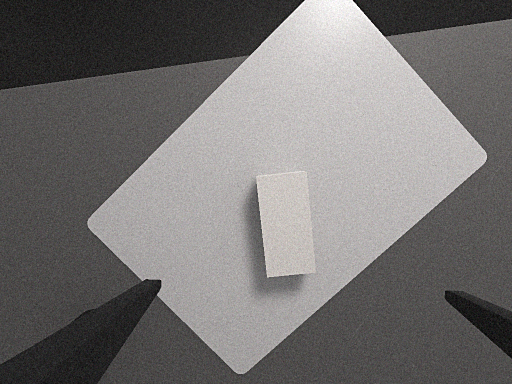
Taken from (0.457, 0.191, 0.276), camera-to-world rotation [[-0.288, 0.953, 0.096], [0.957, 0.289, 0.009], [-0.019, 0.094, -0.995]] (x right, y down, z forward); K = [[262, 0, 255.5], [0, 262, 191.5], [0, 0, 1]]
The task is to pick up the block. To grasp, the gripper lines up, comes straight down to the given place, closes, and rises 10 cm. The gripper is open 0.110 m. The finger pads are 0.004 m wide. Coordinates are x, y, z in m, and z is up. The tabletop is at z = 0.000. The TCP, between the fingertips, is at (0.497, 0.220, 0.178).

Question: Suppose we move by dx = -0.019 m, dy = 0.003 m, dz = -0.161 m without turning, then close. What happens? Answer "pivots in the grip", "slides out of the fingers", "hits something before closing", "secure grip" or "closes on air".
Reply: secure grip

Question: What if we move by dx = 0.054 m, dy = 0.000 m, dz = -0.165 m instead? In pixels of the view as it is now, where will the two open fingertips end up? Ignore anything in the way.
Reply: (208, 261) and (314, 265)

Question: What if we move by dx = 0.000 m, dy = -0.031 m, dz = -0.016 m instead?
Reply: (110, 248) and (353, 257)

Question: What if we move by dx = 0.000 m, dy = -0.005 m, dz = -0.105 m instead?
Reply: (206, 223) and (345, 228)

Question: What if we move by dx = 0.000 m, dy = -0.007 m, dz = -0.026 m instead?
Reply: (166, 256) and (393, 264)

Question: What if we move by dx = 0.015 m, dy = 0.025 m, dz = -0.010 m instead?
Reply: (215, 320) and (470, 330)

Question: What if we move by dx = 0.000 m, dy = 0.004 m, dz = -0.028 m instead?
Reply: (190, 261) and (413, 269)

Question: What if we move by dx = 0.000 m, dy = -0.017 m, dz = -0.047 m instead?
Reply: (163, 239) and (358, 245)
